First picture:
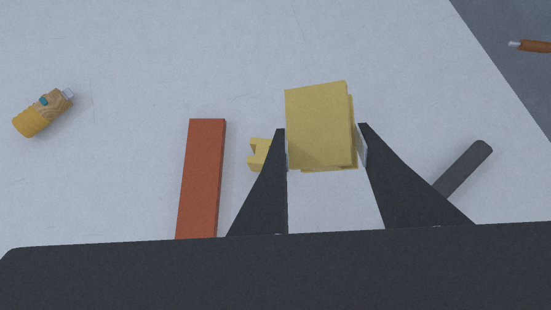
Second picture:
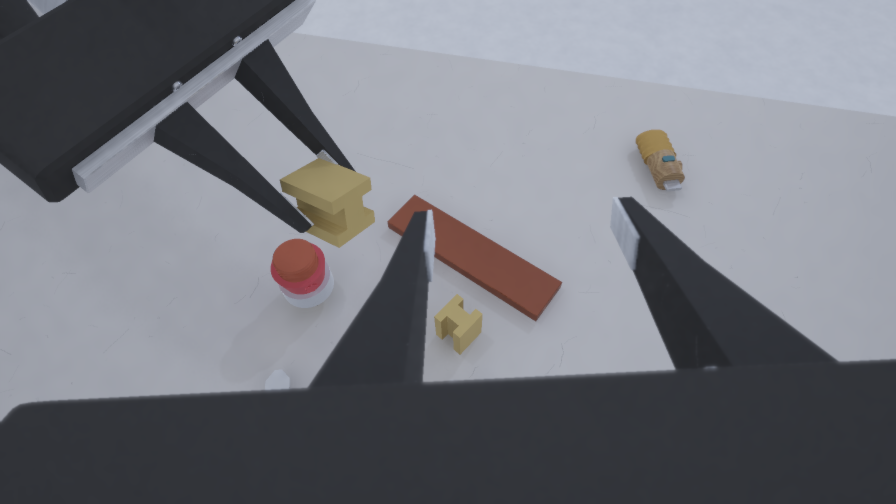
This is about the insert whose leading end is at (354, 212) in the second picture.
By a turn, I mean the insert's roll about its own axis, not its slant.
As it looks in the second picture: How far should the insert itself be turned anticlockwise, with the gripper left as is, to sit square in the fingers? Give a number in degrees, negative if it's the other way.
+16.1
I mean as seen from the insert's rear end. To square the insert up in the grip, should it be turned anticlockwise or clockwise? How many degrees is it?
Clockwise, 16.1°
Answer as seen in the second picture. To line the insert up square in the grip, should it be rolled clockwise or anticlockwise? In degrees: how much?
Anticlockwise, 16.1°
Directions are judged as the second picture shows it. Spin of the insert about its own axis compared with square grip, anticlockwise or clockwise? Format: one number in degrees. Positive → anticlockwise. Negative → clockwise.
-16.1
